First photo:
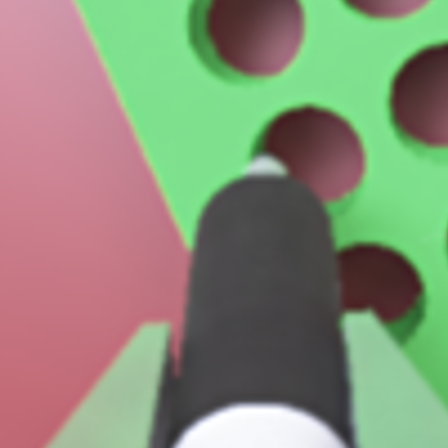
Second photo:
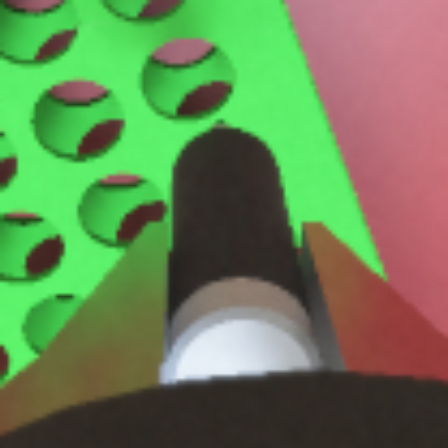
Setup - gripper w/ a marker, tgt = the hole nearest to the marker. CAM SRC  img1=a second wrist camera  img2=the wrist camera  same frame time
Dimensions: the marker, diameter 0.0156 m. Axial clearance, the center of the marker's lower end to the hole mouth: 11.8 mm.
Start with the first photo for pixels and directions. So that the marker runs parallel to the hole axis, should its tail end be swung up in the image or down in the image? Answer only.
up

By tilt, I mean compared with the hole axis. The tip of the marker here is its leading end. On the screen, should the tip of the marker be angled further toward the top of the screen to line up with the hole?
No

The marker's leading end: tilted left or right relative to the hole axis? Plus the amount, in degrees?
5 degrees left

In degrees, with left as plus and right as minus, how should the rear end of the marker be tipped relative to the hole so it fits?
+5°

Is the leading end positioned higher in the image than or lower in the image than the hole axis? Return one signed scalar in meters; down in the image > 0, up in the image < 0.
-0.002

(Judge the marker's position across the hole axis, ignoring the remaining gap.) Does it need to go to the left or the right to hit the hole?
right

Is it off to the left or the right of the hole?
left
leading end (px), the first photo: (265, 157)
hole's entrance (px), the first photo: (308, 164)
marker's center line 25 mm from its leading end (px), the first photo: (264, 226)
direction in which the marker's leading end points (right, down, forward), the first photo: [0.00, -0.42, 0.91]
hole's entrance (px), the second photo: (187, 80)
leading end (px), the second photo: (220, 124)
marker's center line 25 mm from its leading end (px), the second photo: (225, 170)
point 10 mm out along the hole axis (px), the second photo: (192, 108)
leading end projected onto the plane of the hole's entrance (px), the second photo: (214, 91)
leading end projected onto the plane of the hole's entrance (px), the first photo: (273, 149)

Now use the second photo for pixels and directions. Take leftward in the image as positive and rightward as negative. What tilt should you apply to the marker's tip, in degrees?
2°
